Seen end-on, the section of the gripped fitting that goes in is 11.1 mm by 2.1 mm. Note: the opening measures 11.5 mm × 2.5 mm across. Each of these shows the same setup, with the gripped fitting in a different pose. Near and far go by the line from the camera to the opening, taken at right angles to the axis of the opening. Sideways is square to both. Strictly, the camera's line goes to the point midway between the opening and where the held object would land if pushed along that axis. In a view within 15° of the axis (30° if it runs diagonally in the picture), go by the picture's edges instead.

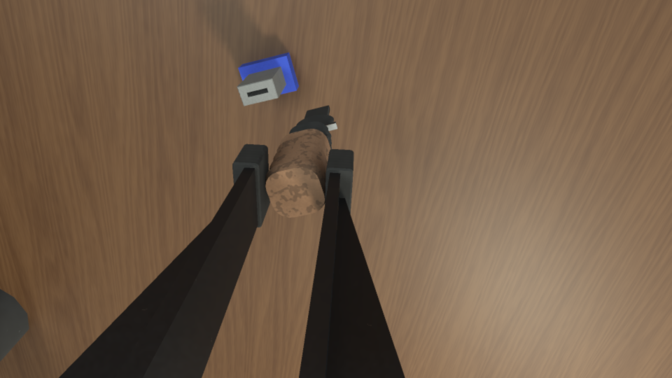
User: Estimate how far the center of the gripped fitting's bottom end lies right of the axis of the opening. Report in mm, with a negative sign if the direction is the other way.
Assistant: +30.8

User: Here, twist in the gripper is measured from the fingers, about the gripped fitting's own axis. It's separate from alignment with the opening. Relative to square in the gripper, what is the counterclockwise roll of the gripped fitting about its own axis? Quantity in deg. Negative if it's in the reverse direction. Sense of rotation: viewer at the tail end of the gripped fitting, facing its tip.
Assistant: +17.7

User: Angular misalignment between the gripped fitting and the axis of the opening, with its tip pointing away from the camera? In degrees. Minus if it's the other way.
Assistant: -0.3
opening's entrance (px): [257, 92]
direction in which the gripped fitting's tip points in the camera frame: [0.05, -0.48, 0.88]
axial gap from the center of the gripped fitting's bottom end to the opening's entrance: 24.5 mm

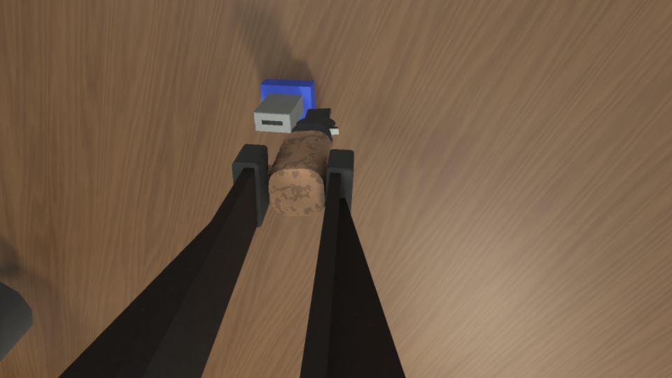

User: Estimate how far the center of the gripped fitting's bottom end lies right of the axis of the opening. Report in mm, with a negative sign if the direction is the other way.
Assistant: +28.2

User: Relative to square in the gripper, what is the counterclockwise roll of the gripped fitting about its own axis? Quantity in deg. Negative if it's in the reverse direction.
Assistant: +6.0

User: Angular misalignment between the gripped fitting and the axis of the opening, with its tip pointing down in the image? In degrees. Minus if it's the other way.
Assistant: +4.8
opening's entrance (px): [272, 122]
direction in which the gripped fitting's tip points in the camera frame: [0.05, -0.47, 0.88]
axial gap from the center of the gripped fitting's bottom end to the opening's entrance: 11.3 mm

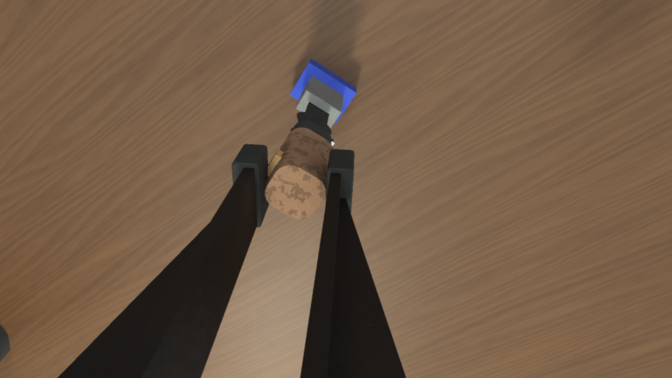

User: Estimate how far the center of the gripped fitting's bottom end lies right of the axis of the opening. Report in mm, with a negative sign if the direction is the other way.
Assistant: -0.1

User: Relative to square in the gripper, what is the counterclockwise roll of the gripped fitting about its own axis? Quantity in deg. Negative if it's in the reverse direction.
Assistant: -29.9

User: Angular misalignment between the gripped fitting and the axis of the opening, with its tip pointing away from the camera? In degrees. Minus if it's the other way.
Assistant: +0.1
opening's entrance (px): [318, 110]
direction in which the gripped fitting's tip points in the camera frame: [0.05, -0.47, 0.88]
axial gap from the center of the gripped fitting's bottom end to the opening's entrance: 1.0 mm

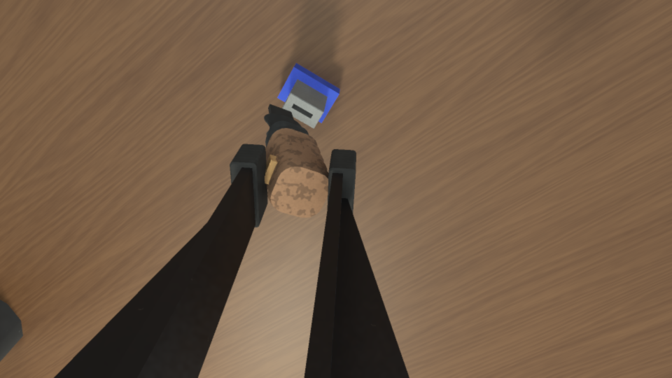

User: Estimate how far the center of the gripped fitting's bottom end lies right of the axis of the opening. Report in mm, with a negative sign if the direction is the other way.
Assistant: -10.4

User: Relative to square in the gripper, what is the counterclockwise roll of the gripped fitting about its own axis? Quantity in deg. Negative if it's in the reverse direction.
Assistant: -22.0
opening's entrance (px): [302, 111]
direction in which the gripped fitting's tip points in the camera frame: [-0.19, -0.47, 0.86]
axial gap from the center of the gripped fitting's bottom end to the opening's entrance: 18.7 mm

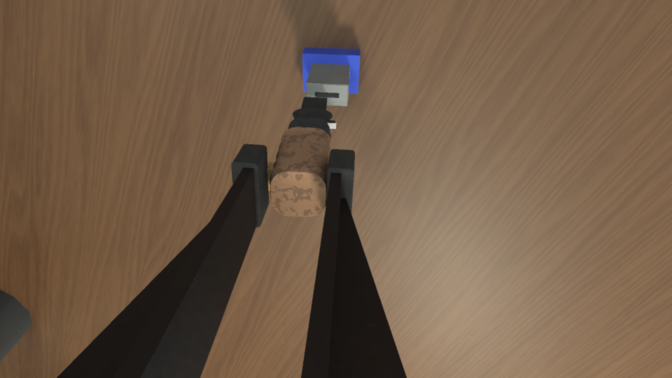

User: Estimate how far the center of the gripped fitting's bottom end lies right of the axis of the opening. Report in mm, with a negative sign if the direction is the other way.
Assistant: -4.9

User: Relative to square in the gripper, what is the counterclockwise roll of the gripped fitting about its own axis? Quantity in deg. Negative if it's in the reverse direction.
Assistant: 0.0

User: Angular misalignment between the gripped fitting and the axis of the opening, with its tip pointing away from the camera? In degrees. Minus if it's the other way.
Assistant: +2.5
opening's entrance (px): [327, 95]
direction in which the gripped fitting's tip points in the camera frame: [0.03, -0.54, 0.84]
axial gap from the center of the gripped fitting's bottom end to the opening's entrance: 1.5 mm

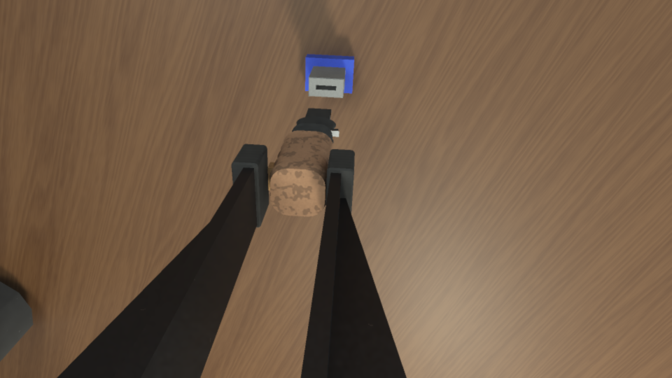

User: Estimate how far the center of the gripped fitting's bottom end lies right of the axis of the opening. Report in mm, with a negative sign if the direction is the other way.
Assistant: 0.0

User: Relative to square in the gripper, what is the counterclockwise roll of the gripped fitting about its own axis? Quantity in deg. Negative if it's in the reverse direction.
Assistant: 0.0

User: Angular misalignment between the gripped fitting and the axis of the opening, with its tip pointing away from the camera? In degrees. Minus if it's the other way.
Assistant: 0.0
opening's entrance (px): [325, 87]
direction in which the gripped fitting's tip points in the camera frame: [0.05, -0.47, 0.88]
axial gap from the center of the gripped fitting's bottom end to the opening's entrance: 41.0 mm

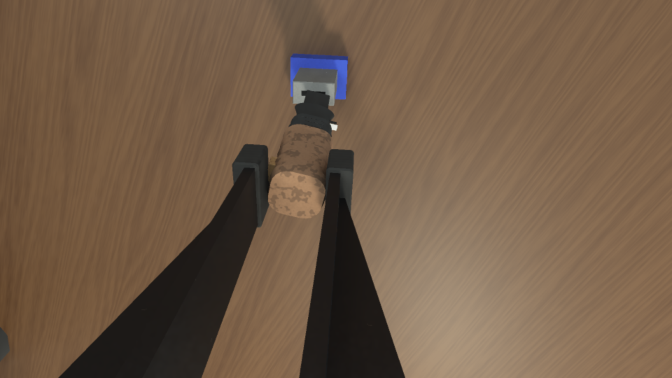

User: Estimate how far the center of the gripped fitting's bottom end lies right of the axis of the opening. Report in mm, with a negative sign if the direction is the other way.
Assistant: +2.3

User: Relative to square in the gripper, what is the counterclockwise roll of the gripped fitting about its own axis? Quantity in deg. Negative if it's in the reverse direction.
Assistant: -11.9

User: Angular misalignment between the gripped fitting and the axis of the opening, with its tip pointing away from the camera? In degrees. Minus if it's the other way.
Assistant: -5.8
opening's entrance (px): [313, 93]
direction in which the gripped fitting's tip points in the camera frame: [0.05, -0.57, 0.82]
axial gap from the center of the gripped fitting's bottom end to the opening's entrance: 0.6 mm

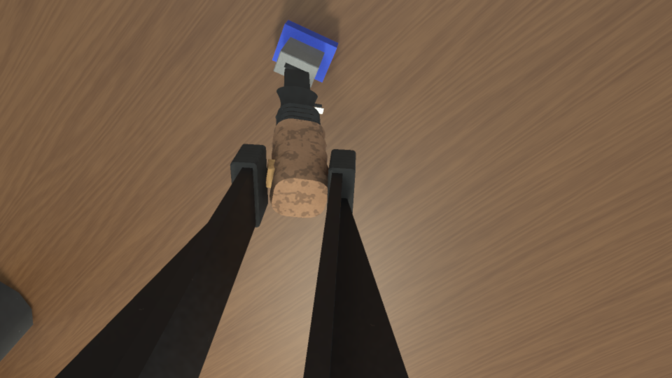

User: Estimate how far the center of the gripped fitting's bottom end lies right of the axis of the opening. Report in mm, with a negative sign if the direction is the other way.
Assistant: +0.9

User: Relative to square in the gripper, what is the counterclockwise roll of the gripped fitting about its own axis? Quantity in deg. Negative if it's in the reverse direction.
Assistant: -11.4

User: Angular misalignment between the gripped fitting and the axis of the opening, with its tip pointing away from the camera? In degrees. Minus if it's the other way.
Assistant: -5.2
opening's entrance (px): [295, 69]
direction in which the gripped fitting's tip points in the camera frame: [-0.08, -0.68, 0.73]
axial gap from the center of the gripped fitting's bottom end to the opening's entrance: 12.9 mm
